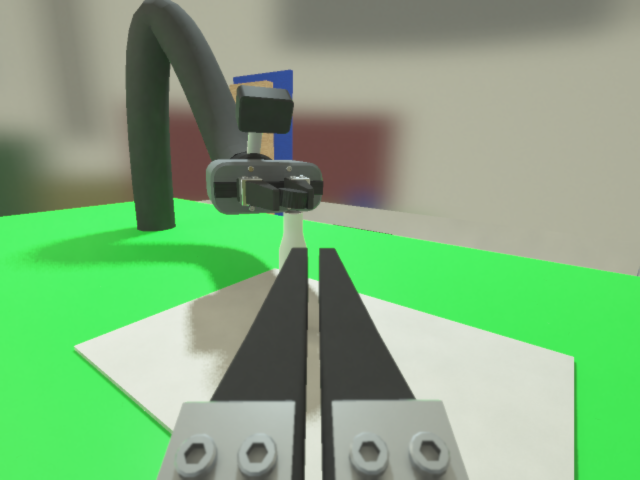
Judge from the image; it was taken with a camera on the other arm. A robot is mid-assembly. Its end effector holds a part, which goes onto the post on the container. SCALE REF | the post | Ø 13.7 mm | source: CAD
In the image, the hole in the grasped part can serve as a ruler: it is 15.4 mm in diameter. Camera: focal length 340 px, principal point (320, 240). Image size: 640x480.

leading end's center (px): (291, 206)
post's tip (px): (293, 212)
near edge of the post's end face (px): (293, 213)
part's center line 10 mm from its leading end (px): (292, 192)
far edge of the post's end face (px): (293, 210)
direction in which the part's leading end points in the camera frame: [-0.15, 0.96, 0.22]
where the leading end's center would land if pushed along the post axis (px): (291, 210)
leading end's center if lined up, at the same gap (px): (293, 208)
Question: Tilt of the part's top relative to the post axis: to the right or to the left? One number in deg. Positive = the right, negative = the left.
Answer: 8
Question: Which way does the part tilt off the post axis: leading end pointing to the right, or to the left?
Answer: left
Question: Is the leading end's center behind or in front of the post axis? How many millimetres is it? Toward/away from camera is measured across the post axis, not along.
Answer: Unclear from this view: somewhere between 3 mm in front and 13 mm behind. I'd look again from closer, or from another side.
